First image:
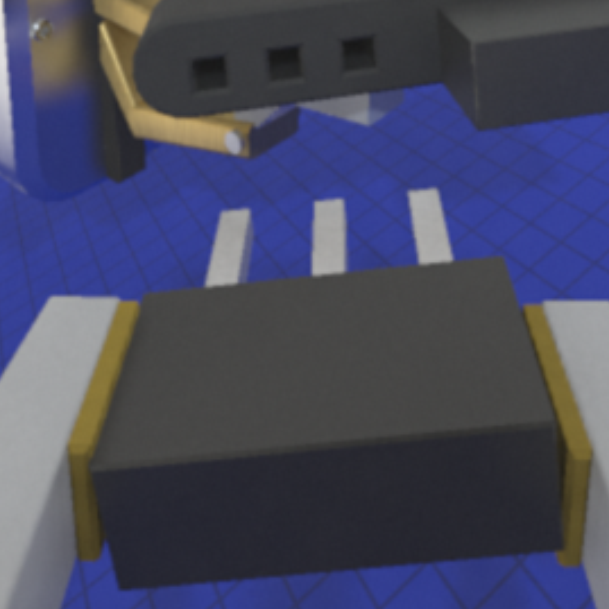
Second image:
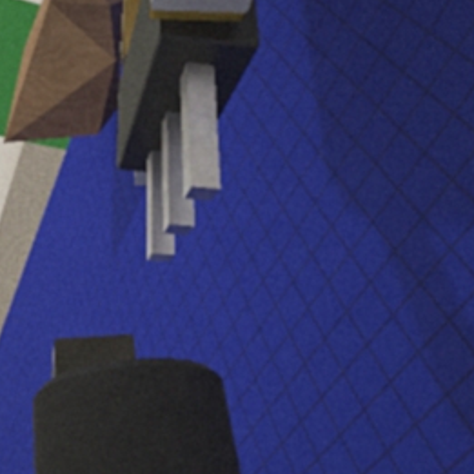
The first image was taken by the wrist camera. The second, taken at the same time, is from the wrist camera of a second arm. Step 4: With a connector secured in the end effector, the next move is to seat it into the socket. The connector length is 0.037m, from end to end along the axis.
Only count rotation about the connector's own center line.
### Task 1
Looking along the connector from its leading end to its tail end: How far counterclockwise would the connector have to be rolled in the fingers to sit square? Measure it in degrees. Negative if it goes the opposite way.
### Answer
7
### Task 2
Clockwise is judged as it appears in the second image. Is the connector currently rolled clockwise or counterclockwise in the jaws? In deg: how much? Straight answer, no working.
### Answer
Clockwise, 7°
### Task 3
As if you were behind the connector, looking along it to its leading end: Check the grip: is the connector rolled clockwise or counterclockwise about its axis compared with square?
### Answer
Counterclockwise
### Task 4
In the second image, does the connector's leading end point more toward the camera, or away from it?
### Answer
Toward
